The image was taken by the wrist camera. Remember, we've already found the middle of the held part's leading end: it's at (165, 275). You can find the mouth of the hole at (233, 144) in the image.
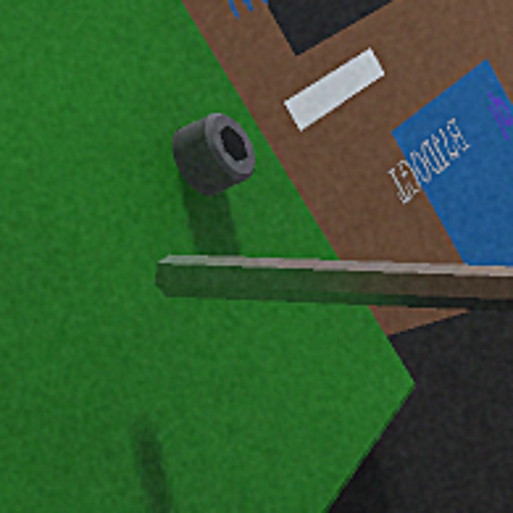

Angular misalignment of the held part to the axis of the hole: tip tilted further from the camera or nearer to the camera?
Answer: Further
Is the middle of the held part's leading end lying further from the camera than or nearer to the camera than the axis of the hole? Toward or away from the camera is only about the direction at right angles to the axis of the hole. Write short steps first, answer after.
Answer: Tip at (165, 275), hole at (233, 144)
Gap along the axis ≈ 0.7 mm
Pushed straight in, it lands at (158, 278)
Its miss has a component of 129.8 px nearer to the camera
Scale that way ≈ 6.9 px/mm
Offset = 129.8 / 6.9 = 18.8 mm
=> Nearer
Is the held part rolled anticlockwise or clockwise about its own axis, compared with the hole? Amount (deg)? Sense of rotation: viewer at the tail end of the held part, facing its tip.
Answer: Unclear from this view: somewhere between 21° clockwise and 8° anticlockwise. I'd look again from closer, or from another side.
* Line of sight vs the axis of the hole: 60°
